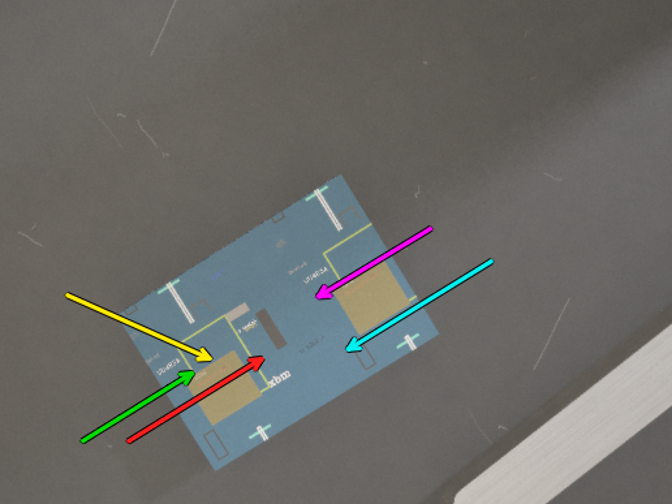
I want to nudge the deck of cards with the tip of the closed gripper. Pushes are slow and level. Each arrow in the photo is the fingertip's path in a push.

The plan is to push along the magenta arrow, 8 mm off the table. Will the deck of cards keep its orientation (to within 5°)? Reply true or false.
true
